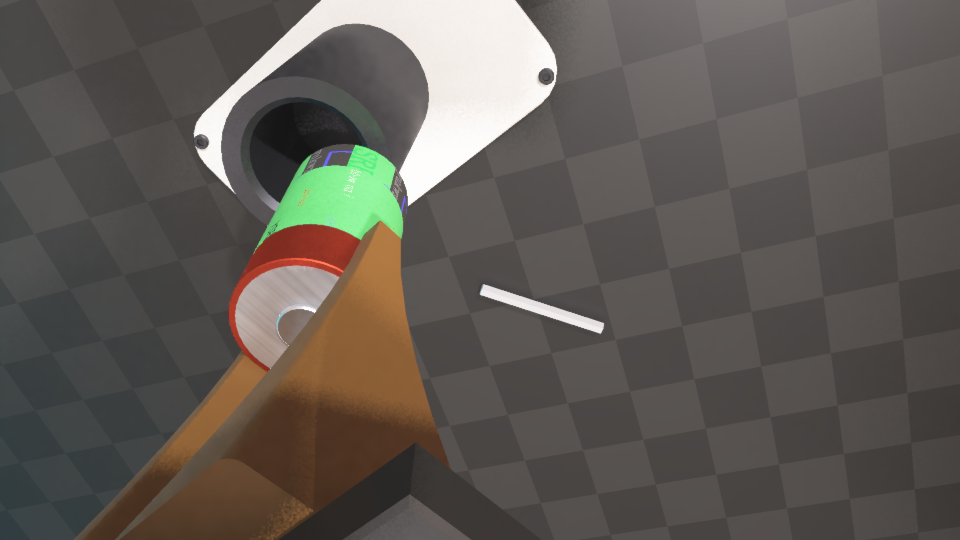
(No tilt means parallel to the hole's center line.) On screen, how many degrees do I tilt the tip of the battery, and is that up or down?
2°, down
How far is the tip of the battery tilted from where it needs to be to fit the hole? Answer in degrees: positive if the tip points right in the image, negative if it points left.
-4°
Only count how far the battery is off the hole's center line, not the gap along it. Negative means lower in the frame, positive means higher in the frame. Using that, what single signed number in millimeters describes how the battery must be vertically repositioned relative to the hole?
+6.4 mm
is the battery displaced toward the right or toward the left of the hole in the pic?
toward the right
